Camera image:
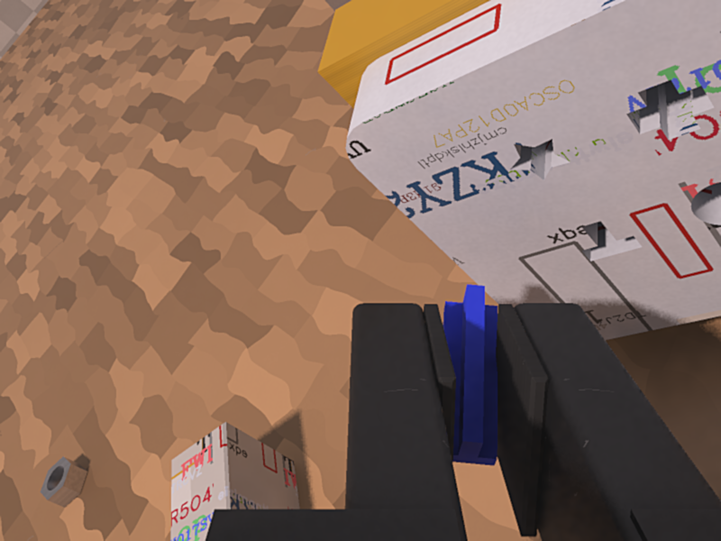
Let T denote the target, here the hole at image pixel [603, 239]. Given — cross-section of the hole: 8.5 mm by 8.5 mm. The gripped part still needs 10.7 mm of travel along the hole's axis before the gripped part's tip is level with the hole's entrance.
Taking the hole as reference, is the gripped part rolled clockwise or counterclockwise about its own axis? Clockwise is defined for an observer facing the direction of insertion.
Clockwise
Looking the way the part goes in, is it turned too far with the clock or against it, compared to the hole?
With it
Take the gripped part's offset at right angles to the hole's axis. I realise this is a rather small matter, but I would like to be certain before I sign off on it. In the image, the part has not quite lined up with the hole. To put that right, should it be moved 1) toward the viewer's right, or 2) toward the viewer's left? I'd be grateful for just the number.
1
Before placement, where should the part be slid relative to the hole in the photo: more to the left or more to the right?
It should be slid more to the right.
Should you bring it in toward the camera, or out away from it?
In toward the camera
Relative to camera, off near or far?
Far
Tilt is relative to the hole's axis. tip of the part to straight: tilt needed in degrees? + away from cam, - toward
+2°
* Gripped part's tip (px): [472, 299]
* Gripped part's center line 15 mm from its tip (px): [470, 388]
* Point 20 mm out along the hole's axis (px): [603, 352]
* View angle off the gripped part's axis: 59 degrees
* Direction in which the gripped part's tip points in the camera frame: [0.09, -0.83, 0.55]
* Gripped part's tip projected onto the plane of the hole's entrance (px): [478, 243]
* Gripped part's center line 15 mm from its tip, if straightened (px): [463, 386]
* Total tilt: 4 degrees
